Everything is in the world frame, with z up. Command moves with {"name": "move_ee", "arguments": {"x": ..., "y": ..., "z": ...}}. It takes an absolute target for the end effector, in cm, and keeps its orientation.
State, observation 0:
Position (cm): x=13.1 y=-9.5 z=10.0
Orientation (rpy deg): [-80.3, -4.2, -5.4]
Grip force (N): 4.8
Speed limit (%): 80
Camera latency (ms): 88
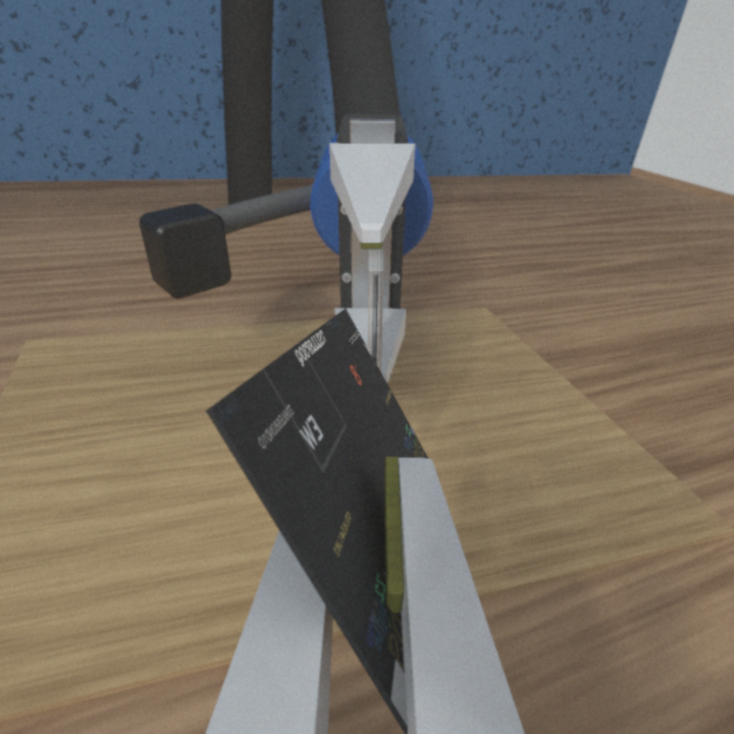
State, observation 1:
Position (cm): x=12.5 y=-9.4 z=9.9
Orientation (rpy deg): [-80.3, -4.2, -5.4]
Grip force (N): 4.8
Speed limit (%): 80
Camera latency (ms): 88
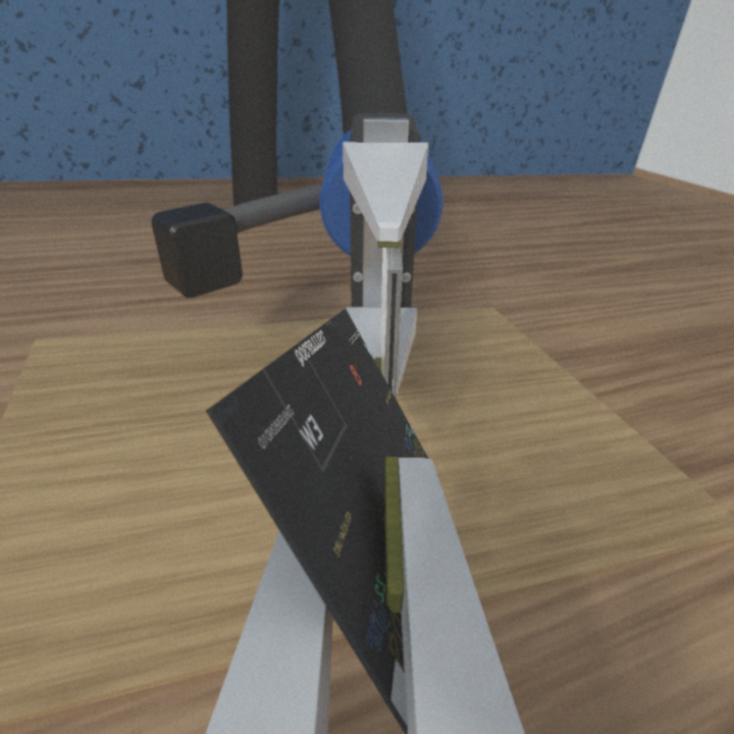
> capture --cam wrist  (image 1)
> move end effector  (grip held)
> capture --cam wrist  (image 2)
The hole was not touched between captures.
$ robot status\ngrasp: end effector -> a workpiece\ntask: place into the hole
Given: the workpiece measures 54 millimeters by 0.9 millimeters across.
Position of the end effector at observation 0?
x=13.1 y=-9.5 z=10.0
